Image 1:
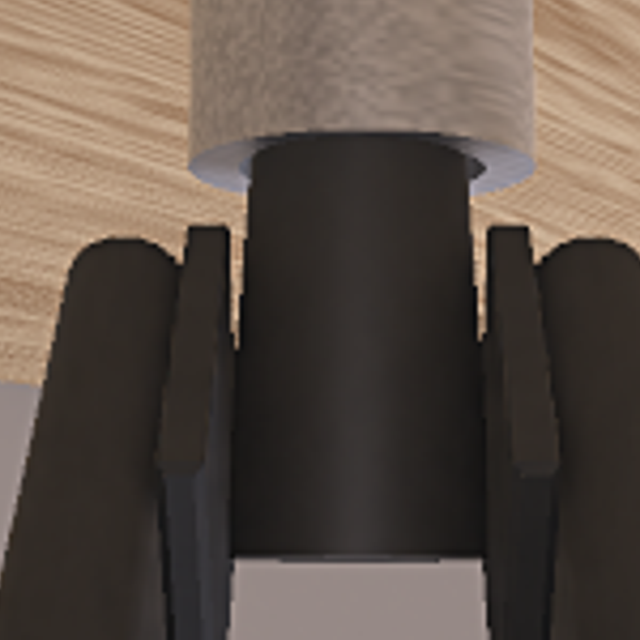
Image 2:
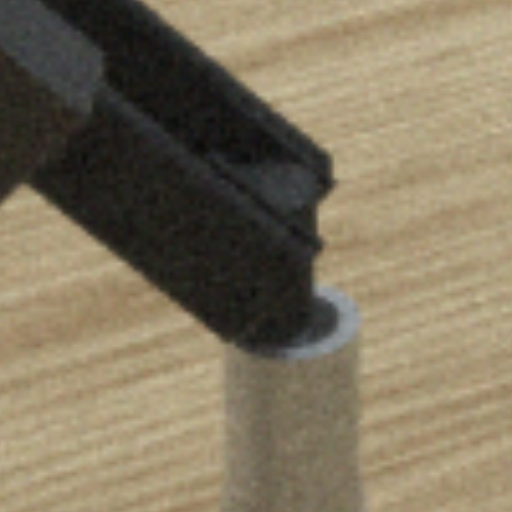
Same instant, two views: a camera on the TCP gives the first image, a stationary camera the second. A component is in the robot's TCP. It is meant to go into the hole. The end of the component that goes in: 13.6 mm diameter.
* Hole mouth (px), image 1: [361, 169]
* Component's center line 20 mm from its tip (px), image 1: [358, 520]
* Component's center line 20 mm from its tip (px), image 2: [267, 199]
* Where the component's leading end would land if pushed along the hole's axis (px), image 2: [269, 320]
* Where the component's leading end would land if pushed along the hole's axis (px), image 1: [358, 158]
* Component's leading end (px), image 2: [269, 319]
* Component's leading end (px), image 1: [358, 160]
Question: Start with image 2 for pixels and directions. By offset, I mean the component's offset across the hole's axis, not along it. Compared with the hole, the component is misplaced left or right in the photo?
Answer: Left
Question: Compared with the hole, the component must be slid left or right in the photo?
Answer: Right
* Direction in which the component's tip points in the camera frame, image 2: [-0.04, 0.93, 0.36]
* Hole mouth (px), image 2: [291, 320]
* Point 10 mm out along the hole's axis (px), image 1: [361, 342]
